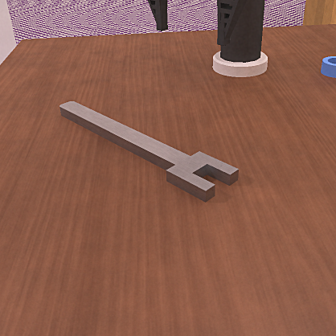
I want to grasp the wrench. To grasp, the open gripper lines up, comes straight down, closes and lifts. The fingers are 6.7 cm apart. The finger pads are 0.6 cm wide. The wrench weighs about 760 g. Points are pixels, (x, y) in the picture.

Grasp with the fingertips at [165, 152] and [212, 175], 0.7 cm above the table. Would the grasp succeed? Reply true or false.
false
